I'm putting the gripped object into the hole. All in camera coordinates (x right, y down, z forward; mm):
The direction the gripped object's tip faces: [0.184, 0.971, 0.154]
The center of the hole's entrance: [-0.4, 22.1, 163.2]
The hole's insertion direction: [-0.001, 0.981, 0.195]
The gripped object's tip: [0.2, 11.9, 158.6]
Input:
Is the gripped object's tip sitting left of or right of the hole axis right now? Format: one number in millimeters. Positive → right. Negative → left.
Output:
+1
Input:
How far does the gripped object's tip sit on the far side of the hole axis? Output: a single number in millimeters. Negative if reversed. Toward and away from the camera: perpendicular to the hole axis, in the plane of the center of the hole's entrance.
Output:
-3
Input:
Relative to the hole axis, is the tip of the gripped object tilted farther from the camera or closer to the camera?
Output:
closer
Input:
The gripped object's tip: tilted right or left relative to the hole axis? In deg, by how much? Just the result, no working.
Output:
right, 11 degrees
